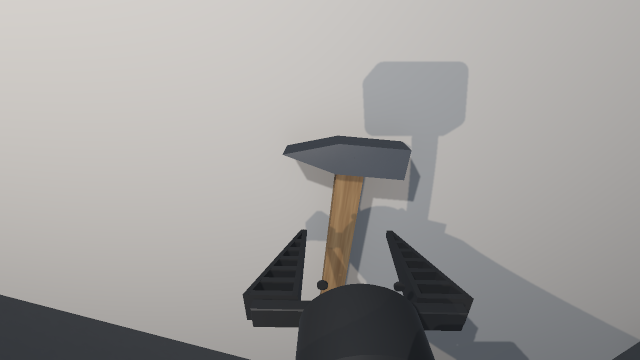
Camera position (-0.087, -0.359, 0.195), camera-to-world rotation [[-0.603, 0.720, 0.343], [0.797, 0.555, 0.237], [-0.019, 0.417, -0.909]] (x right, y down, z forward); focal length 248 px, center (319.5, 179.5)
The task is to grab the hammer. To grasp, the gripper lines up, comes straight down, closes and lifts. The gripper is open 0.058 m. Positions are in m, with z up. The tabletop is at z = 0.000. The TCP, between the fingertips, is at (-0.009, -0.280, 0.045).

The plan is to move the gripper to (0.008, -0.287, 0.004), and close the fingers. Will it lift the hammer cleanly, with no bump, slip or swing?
No.

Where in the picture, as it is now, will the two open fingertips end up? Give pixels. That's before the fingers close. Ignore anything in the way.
(292, 212) and (356, 212)

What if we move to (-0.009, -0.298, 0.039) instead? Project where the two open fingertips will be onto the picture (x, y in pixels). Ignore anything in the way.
(287, 214) and (366, 215)
